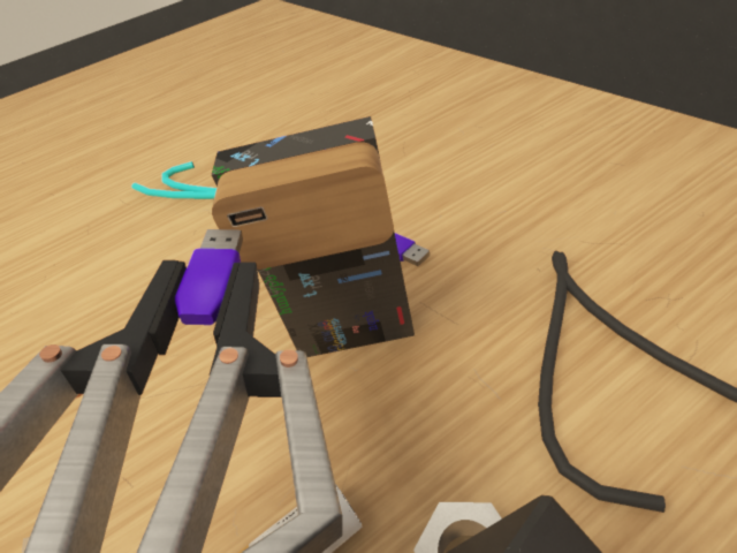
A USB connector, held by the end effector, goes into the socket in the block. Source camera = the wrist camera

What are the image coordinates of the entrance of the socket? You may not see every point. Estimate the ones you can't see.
[247, 217]

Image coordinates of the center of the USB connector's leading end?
[225, 234]

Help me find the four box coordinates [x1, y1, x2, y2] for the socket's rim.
[228, 207, 266, 226]

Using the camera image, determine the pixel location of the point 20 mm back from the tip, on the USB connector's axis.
[212, 273]

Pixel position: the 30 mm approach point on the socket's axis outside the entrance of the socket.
[239, 273]

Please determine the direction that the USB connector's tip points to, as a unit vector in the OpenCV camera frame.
[-0.01, -0.69, 0.73]

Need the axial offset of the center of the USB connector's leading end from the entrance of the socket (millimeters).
5.4

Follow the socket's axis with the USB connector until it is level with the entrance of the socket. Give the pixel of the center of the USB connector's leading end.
[227, 225]

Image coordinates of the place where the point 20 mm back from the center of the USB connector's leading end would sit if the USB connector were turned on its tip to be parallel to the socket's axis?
[218, 272]

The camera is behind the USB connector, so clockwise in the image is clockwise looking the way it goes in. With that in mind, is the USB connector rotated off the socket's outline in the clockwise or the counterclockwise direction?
It's rotated off in the clockwise direction.

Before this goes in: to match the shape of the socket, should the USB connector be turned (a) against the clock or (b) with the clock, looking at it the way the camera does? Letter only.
a

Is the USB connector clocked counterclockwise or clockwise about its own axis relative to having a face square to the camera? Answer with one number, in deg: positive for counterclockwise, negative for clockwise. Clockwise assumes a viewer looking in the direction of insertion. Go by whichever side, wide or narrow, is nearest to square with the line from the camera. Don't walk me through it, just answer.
23

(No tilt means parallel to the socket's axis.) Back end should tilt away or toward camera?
toward

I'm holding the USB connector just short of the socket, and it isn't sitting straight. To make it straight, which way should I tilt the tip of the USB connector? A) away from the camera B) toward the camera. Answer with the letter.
A

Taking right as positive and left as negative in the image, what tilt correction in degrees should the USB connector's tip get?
-5°

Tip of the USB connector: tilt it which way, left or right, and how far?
5° to the left

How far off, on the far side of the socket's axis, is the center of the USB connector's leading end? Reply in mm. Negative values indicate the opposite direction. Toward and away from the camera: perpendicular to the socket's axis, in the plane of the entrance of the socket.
5.2

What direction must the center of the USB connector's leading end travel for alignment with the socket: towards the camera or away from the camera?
Towards

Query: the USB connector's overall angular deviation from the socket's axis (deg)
5
